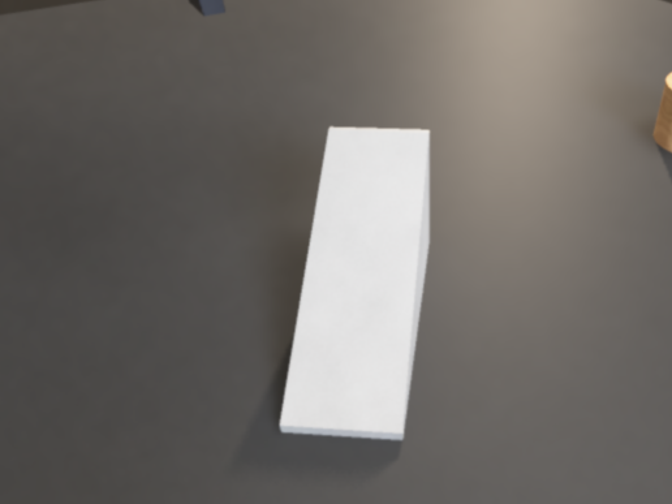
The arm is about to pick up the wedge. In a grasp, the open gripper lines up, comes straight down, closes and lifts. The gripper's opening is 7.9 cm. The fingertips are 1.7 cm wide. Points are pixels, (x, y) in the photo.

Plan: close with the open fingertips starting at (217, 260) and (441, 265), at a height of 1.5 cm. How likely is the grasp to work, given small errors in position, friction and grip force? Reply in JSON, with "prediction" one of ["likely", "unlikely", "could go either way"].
{"prediction": "likely"}
